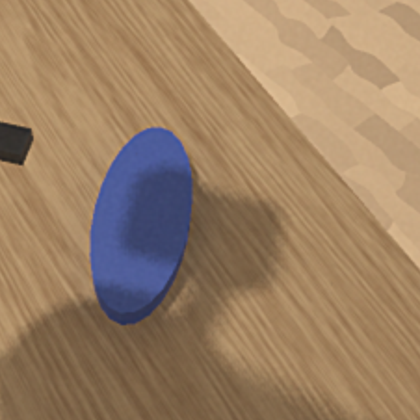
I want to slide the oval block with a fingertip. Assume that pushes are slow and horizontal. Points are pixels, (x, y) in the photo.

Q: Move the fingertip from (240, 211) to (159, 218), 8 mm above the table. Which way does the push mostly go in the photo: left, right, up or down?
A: left

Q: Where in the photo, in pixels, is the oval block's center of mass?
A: (142, 221)

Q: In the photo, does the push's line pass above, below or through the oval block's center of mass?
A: Through it

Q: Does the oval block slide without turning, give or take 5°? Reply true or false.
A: true
